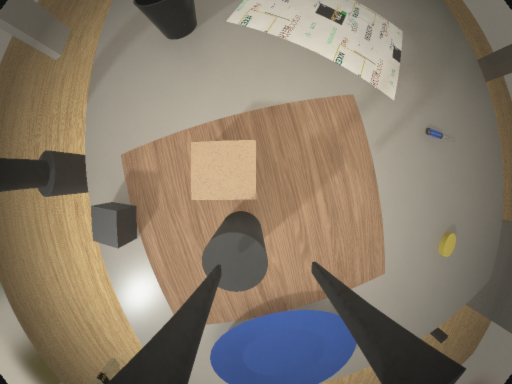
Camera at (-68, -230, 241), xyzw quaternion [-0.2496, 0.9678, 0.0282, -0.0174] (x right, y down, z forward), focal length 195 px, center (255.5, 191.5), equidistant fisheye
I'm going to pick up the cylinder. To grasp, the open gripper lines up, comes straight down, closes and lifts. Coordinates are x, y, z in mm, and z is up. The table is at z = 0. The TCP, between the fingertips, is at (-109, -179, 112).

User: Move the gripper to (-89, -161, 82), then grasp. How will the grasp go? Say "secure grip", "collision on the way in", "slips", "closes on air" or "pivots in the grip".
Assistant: secure grip

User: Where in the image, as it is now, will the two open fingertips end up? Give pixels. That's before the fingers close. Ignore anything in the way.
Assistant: (198, 259) and (272, 260)

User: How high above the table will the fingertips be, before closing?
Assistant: 82 mm
